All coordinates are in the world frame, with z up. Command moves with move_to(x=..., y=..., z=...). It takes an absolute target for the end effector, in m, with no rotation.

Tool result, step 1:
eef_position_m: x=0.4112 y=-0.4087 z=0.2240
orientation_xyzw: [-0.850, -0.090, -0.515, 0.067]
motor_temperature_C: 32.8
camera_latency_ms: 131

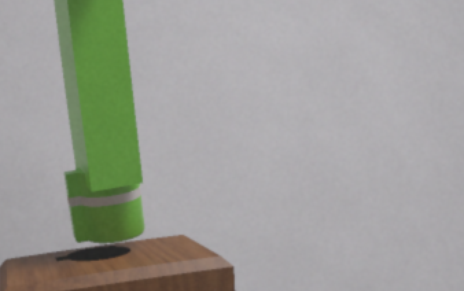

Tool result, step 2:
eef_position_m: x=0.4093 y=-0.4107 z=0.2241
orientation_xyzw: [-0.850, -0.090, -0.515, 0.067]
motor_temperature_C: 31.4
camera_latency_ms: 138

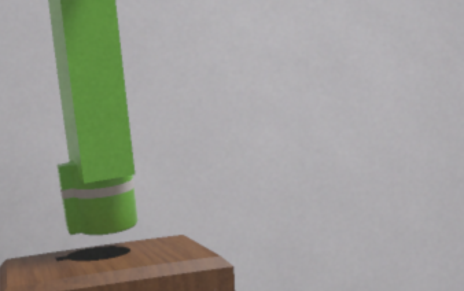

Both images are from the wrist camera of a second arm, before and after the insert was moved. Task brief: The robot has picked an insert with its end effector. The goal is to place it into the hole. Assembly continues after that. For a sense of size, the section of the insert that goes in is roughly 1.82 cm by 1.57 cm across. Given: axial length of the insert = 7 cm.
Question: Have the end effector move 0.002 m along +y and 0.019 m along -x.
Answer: move_to(x=0.3903, y=-0.4087, z=0.2241)
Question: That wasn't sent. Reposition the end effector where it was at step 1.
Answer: move_to(x=0.4112, y=-0.4087, z=0.2240)
